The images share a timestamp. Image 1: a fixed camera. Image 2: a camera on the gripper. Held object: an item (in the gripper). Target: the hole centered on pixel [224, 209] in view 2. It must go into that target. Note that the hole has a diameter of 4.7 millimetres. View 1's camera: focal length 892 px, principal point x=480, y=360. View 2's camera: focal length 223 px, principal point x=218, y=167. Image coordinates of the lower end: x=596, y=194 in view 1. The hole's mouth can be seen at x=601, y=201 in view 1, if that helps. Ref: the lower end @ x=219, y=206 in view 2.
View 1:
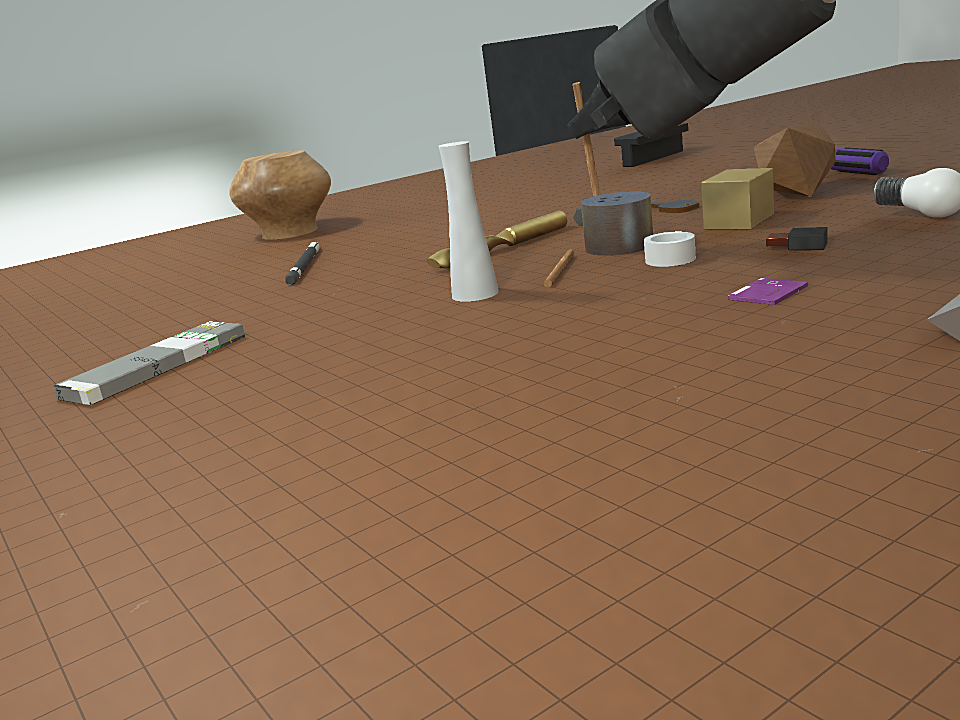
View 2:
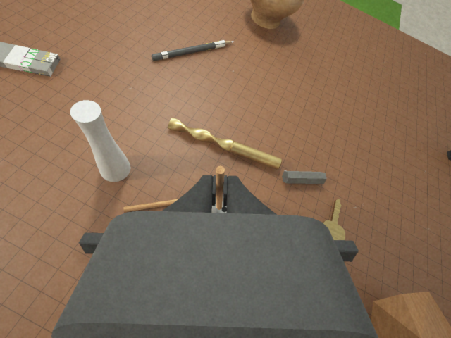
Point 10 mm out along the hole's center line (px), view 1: x=599, y=185
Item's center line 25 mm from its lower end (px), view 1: x=589, y=155
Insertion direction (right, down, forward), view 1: [0.14, 0.93, 0.33]
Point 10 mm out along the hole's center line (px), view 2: x=227, y=205
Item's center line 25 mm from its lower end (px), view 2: x=219, y=196
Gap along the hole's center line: 5.1 mm
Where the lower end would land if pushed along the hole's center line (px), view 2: x=217, y=208
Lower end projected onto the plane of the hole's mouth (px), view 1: x=597, y=203

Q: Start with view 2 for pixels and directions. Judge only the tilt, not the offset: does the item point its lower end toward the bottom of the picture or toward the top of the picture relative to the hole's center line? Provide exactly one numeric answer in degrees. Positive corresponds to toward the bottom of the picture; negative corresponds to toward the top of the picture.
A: 1

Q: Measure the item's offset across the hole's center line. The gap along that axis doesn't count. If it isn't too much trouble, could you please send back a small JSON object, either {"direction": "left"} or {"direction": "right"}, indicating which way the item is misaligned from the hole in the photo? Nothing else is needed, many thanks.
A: {"direction": "left"}

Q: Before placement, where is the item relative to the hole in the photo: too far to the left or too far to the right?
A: It's too far to the left.

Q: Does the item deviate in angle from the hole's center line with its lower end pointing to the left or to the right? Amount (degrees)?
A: Right, 11°

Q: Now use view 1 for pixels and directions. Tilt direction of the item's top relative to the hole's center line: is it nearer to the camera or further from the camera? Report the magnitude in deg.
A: Nearer, 10°

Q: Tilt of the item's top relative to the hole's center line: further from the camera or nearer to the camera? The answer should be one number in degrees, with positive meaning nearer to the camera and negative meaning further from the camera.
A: 10

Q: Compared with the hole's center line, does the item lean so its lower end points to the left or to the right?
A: Right

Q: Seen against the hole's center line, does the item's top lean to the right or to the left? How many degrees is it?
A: Left, 5°

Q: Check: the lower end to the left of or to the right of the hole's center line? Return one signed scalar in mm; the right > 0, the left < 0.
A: -2.2

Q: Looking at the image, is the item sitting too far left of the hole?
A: Yes
